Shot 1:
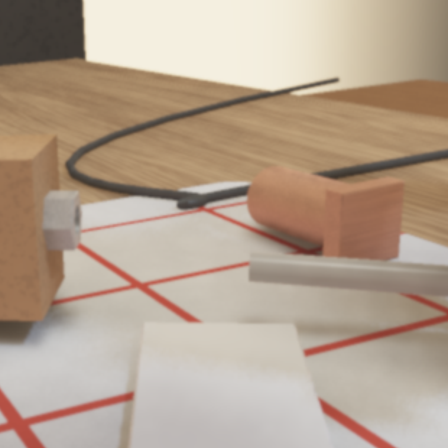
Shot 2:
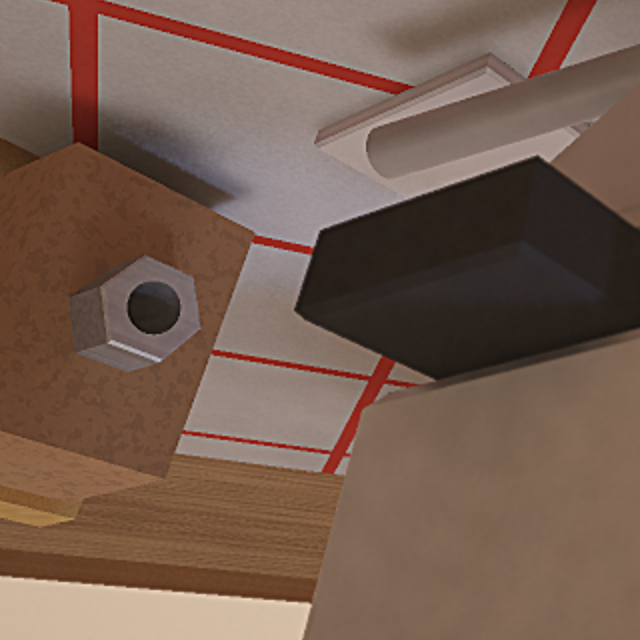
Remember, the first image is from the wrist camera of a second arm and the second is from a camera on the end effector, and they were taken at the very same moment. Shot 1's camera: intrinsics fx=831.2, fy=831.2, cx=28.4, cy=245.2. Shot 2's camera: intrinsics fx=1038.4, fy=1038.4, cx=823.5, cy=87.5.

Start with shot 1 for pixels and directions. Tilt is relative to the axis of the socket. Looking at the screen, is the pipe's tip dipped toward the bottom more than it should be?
No

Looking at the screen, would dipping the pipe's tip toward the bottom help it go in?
Yes

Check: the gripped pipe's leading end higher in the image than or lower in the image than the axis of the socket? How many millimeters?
lower, 11.3 mm

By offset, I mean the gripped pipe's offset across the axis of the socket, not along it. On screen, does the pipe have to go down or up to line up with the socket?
Up
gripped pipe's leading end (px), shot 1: (249, 266)
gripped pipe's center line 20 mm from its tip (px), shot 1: (336, 273)
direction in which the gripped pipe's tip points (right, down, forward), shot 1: [-0.95, -0.07, 0.31]
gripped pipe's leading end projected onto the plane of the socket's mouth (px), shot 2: (179, 229)
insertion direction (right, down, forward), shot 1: [-0.97, -0.01, 0.23]
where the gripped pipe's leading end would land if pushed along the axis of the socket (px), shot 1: (80, 264)
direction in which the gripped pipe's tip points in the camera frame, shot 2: [-0.92, 0.27, 0.28]
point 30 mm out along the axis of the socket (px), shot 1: (198, 220)
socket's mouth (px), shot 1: (77, 220)
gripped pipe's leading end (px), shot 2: (386, 152)

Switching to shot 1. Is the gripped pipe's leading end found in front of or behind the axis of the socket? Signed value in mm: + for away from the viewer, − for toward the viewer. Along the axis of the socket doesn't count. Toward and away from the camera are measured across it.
+4.8

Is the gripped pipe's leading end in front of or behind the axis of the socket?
behind

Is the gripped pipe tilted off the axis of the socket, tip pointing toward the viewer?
no

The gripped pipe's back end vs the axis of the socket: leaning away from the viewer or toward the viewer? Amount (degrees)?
toward, 5°
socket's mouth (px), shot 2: (154, 307)
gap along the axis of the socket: 42.3 mm
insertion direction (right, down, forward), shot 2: [-0.88, 0.29, 0.36]

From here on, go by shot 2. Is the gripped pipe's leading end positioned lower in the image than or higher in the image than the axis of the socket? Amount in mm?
higher, 9.6 mm
